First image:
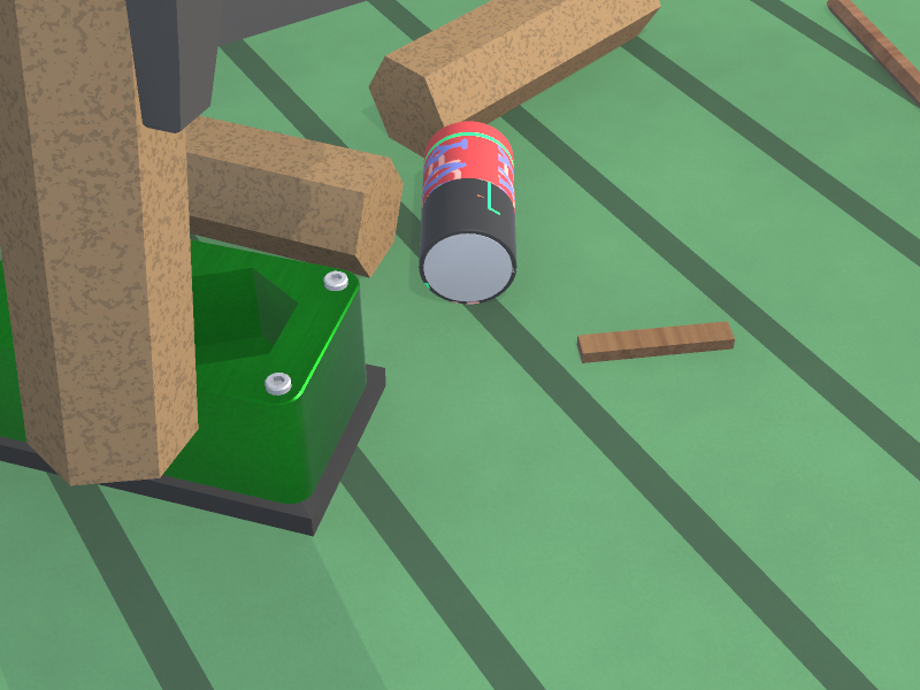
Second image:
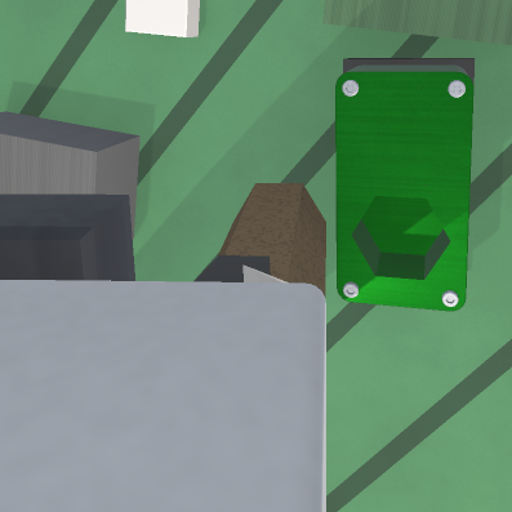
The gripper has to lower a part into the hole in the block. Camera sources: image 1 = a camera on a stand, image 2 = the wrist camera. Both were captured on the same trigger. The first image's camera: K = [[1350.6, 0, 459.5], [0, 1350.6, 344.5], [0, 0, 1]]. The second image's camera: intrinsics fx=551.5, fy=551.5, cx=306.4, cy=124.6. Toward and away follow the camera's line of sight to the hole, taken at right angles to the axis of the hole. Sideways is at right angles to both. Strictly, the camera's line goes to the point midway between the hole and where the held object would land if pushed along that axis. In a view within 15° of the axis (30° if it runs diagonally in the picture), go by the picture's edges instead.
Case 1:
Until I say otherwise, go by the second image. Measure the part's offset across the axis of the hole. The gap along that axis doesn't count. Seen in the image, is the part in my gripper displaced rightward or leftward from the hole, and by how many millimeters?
Leftward, 41 mm
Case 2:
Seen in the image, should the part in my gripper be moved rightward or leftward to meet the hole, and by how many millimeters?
Rightward, 41 mm
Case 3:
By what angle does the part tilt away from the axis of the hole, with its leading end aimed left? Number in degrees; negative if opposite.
10
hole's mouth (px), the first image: (222,315)
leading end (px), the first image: (113,435)
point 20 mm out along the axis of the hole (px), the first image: (210,246)
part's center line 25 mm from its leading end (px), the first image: (104,333)
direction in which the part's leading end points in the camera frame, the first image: [-0.07, 0.83, 0.56]
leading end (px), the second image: (279,221)
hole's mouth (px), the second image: (400,238)
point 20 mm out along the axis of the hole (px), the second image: (396,261)
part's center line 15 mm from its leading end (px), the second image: (275,238)
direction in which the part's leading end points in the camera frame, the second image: [0.04, -0.20, 0.98]
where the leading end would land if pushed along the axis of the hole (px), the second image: (282,219)
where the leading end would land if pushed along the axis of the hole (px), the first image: (116,446)
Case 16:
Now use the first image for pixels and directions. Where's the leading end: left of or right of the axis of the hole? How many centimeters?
left, 2.8 cm
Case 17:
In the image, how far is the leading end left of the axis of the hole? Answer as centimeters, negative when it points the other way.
2.8
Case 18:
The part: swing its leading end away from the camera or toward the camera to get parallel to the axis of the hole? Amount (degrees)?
away, 8°
